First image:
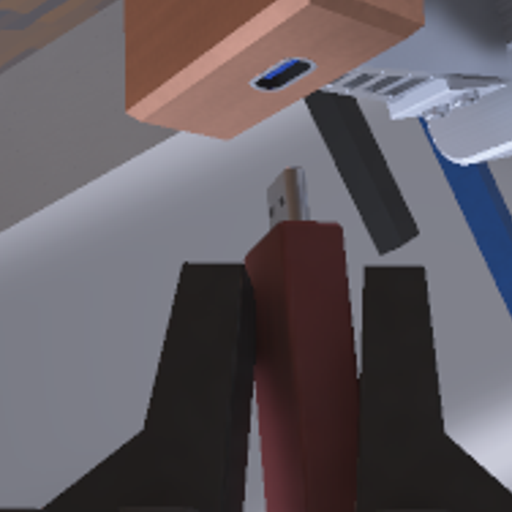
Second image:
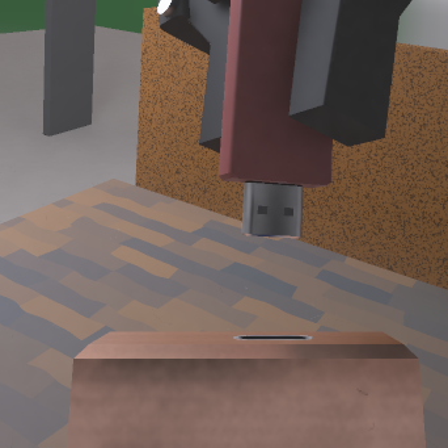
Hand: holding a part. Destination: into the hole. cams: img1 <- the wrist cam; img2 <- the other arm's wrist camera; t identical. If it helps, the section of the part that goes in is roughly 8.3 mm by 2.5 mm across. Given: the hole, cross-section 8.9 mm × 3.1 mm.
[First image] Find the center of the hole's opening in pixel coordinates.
(282,75)
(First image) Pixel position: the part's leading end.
(284,178)
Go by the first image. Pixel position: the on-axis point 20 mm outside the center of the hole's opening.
(288,246)
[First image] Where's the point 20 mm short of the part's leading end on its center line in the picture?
(301,354)
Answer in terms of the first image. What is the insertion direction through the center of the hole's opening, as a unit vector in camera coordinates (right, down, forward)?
[-0.05, -0.99, 0.13]
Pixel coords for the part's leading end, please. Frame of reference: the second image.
(271,236)
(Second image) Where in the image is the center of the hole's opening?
(273,337)
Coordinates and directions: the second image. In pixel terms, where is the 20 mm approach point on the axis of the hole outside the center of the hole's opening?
(271,177)
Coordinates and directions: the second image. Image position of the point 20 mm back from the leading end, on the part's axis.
(278,89)
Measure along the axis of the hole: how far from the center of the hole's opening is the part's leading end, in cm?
1.22 cm
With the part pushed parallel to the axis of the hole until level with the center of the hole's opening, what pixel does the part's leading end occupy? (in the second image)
(272,337)
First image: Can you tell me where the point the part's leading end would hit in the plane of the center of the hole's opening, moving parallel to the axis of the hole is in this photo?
(281,74)
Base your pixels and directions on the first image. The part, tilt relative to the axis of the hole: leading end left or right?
Left
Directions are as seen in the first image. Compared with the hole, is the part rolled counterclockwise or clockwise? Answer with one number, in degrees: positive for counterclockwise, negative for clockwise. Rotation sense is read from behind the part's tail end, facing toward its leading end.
+15
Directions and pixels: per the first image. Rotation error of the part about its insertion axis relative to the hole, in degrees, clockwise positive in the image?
-15
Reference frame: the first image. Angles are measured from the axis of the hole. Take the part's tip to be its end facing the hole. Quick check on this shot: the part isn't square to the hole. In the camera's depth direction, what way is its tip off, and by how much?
Away from the camera, 2°
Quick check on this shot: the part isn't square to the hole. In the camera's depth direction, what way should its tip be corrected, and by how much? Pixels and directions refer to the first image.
Toward the camera, 2°
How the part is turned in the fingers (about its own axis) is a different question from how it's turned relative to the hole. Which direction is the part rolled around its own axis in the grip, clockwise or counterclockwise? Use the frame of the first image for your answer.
Clockwise
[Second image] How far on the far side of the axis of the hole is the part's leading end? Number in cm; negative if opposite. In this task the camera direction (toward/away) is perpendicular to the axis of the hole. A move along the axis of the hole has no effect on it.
+0.01
